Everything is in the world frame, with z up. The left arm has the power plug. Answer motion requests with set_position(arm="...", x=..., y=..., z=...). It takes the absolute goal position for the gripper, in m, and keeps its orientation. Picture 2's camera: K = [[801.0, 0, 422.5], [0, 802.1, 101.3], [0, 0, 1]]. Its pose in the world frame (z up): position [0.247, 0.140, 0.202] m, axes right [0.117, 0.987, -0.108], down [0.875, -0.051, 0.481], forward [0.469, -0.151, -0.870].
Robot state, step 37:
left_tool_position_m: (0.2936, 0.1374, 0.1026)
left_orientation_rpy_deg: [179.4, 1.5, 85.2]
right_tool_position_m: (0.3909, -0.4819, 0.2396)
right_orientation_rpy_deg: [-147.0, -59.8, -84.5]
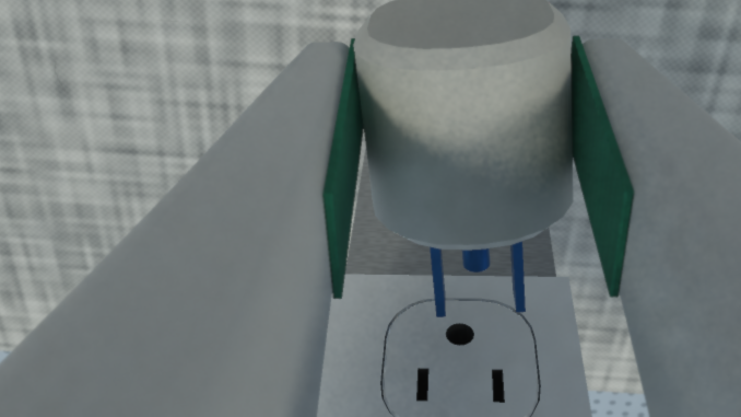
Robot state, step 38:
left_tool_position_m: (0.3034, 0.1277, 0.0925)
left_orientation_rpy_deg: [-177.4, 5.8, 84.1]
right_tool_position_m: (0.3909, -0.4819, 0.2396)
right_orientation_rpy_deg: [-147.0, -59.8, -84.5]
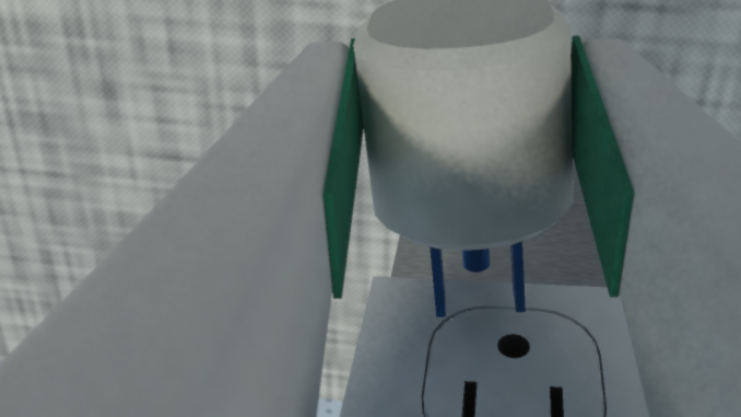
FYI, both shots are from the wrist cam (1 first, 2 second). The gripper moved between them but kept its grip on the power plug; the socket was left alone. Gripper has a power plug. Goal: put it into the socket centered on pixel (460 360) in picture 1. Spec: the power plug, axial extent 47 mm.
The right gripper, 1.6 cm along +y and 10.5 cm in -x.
set_position(arm="right", x=0.2859, y=-0.4659, z=0.2396)
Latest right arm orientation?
[-147.0, -59.8, -84.5]
